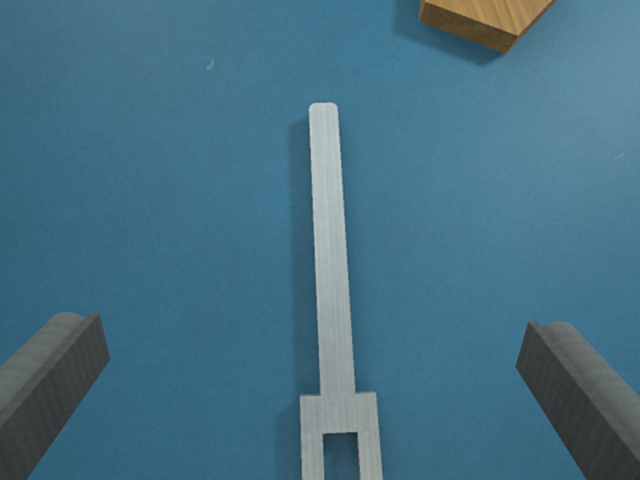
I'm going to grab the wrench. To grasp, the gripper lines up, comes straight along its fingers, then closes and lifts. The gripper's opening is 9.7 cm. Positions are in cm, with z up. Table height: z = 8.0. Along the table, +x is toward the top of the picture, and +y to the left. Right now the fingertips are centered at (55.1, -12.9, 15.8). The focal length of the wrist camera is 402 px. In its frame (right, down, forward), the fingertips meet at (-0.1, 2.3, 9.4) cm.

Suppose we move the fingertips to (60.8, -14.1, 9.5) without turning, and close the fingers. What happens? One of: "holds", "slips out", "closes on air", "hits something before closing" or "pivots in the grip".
closes on air

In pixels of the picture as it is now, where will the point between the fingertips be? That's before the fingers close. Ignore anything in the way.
(344, 207)

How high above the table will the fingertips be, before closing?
1.5 cm

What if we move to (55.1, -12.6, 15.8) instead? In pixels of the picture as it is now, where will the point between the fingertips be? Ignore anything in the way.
(302, 340)

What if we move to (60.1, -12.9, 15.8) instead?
(314, 147)

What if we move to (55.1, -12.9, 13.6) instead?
(314, 342)

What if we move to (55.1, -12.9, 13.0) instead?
(314, 342)

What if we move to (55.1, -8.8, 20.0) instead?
(11, 330)

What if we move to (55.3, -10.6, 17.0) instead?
(202, 330)

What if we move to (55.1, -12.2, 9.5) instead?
(297, 345)
